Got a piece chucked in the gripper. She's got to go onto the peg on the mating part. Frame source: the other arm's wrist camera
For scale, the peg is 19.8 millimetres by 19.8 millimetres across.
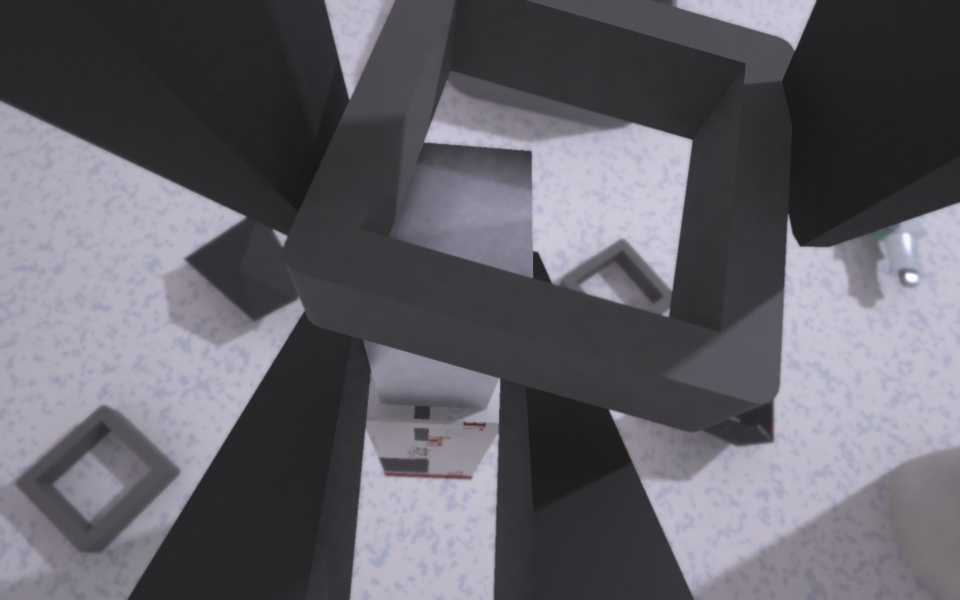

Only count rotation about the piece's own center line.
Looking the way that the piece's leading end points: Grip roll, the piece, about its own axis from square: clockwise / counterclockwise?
clockwise
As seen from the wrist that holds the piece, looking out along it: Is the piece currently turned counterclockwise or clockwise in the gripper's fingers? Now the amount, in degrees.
clockwise, 12.9°
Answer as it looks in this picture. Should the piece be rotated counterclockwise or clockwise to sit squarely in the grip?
counterclockwise
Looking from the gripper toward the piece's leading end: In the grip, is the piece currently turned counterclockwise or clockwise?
clockwise
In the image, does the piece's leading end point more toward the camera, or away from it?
away
